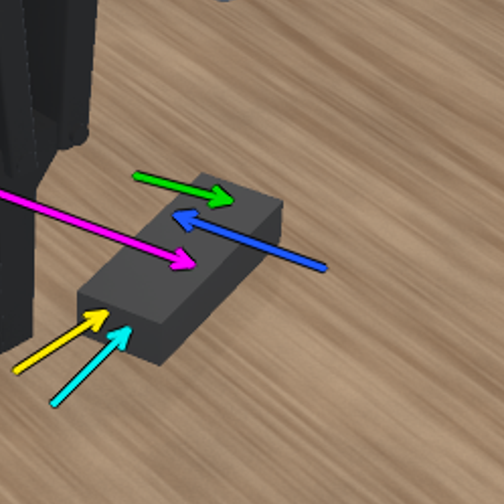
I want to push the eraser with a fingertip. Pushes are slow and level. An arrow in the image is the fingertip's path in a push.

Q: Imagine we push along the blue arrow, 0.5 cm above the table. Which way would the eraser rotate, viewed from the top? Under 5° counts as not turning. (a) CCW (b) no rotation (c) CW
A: a
